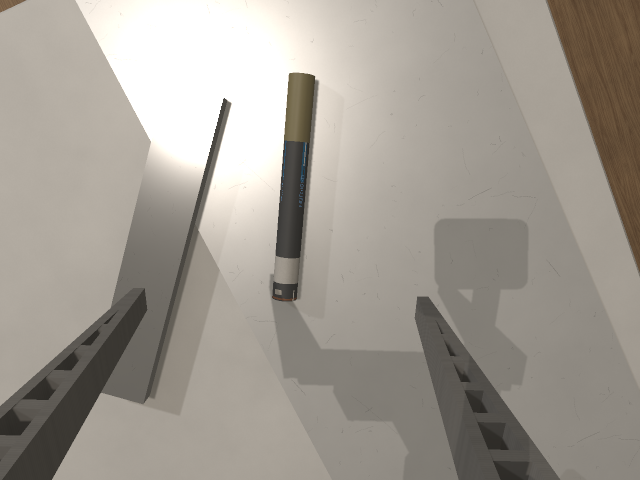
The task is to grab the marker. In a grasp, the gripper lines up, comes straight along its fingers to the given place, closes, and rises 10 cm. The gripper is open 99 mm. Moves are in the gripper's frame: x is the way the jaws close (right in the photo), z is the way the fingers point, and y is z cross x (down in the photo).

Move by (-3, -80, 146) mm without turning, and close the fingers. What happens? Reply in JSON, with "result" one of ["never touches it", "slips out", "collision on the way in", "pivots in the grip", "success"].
{"result": "never touches it"}

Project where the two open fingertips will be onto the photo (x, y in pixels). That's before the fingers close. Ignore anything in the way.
(208, 46) and (382, 52)

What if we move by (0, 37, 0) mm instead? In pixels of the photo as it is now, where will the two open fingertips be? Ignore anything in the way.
(156, 379) and (406, 387)

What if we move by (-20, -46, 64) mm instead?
(136, 134) and (358, 141)

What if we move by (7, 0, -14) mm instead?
(151, 321) and (442, 329)

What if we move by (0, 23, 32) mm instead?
(175, 306) and (398, 313)
